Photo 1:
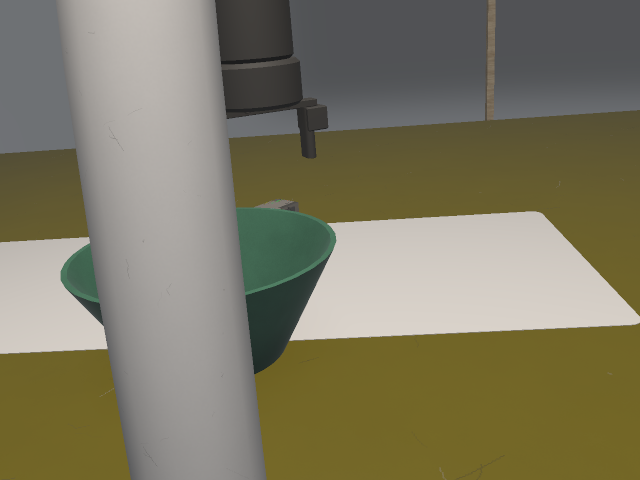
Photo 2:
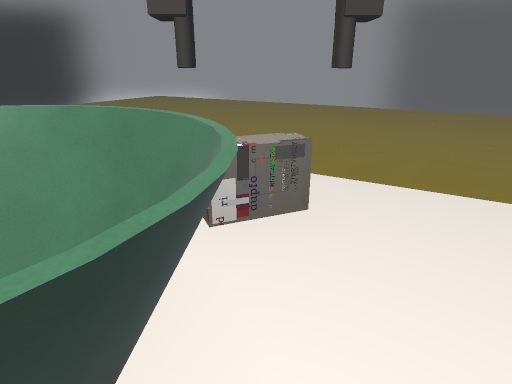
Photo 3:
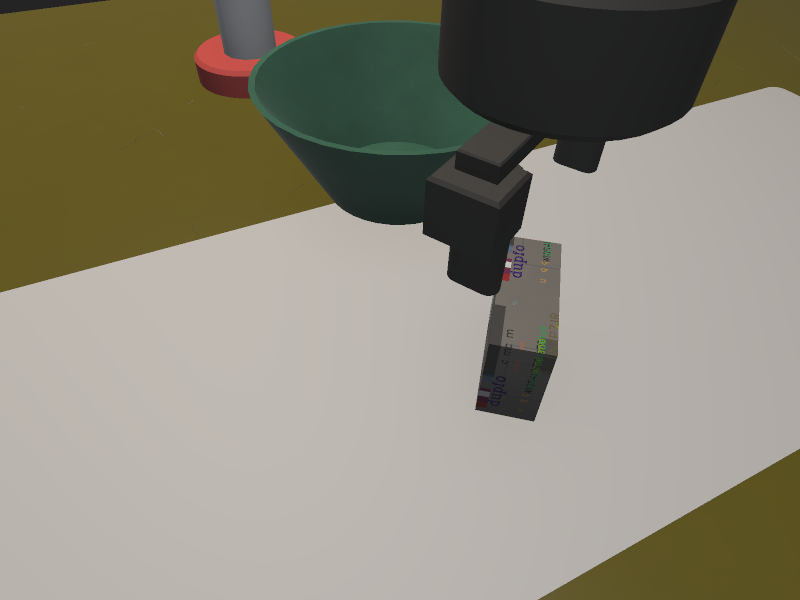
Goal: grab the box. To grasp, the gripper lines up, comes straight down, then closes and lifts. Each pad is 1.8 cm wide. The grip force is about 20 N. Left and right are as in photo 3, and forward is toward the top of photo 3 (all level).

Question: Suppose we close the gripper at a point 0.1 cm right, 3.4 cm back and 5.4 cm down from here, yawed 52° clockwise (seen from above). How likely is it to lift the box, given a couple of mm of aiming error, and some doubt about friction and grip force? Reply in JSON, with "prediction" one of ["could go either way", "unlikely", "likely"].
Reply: {"prediction": "could go either way"}
